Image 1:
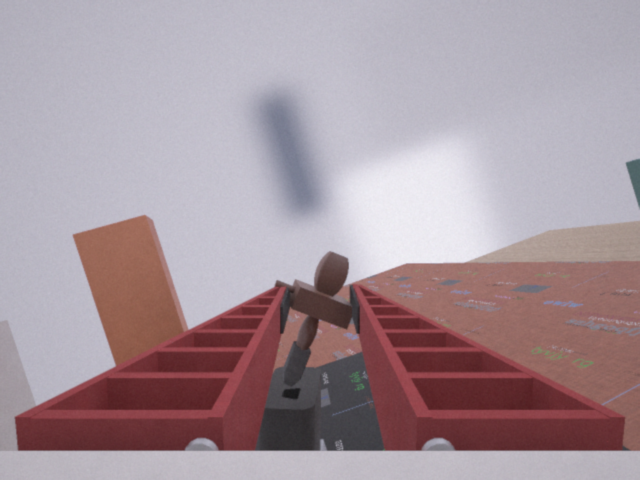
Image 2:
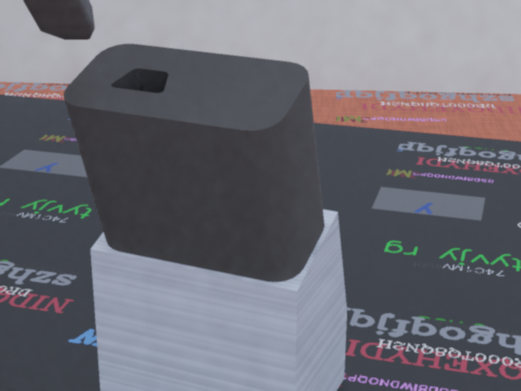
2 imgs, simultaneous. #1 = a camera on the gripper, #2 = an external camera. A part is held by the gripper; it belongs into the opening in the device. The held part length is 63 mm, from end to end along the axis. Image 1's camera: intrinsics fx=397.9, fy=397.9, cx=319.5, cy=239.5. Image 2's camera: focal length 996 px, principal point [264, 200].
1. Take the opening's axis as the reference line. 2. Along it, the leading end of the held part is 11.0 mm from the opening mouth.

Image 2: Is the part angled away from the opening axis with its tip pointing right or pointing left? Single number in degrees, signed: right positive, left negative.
+8

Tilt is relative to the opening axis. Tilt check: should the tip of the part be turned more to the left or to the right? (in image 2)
left

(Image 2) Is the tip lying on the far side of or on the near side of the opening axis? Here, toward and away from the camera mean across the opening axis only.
Far side

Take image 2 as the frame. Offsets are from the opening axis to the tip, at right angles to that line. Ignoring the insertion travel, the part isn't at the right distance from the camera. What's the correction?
Bring it closer to the camera.
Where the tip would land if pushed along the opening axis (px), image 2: [89, 73]

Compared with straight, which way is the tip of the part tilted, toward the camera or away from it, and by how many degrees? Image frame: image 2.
Away from the camera, 20°

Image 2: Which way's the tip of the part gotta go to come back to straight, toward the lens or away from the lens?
Toward
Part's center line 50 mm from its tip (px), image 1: [327, 281]
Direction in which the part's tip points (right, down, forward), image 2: [0.16, 0.47, 0.87]
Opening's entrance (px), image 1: [290, 393]
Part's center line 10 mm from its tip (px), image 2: [63, 3]
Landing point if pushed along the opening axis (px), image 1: [287, 406]

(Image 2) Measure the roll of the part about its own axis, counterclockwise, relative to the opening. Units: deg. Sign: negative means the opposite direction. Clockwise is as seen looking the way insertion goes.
+12

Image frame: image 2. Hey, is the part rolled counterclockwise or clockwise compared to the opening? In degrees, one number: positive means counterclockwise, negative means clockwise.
+12
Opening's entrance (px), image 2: [143, 79]
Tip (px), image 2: [78, 32]
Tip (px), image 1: [287, 382]
